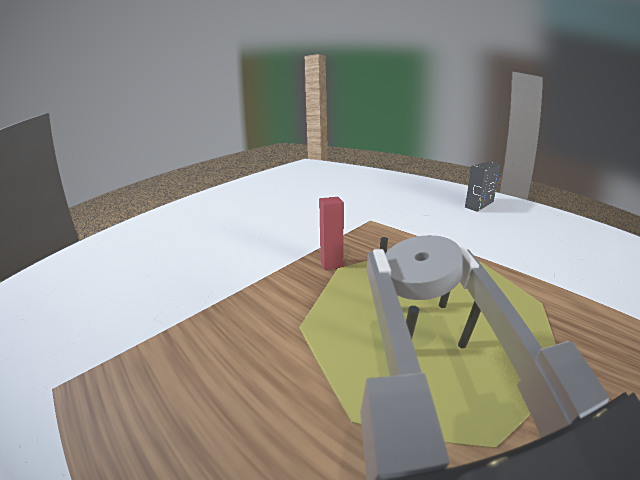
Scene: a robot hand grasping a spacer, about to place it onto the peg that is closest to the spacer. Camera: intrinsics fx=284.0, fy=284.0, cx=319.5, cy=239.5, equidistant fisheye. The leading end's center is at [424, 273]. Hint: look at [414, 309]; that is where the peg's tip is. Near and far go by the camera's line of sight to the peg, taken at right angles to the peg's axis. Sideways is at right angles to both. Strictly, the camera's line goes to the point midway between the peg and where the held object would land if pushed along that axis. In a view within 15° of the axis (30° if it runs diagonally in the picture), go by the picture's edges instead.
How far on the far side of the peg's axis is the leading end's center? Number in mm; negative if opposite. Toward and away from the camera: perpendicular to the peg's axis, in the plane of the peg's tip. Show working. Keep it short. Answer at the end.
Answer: Leading end at [424, 273], peg at [414, 309]
Gap along the axis ≈ 31.0 mm
Pushed straight on, it lands at [414, 317]
Its miss has a component of 8.0 px nearer to the camera
Scale that way ≈ 1.1 px/mm
Offset = 8.0 / 1.1 = 7.3 mm
Answer: -7.3
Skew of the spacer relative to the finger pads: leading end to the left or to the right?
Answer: right
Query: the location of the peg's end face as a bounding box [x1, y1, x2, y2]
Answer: [408, 305, 419, 312]
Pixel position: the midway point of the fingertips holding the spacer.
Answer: [419, 259]
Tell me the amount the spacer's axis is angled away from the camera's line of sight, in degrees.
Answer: 52
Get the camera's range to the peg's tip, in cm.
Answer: 17.5 cm
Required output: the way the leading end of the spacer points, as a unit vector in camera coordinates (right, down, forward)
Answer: [0.31, 0.85, 0.44]
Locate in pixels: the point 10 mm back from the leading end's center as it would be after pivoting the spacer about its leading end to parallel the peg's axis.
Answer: [427, 256]
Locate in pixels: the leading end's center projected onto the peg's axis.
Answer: [422, 265]
